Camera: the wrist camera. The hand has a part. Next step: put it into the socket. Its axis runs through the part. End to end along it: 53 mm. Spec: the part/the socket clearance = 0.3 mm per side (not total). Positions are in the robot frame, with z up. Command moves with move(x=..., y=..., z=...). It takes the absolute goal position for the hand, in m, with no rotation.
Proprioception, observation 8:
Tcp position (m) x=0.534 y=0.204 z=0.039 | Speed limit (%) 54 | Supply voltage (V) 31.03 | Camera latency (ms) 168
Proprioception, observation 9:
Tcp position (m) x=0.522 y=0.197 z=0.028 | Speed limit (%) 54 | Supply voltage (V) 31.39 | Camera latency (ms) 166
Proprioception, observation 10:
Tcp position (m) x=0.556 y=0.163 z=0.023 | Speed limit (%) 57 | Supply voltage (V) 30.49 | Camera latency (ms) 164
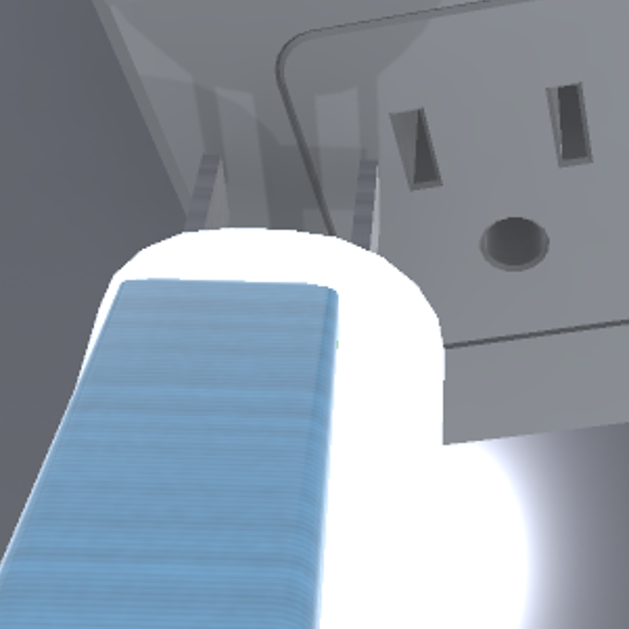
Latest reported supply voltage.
30.49 V
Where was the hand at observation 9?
x=0.522 y=0.197 z=0.028
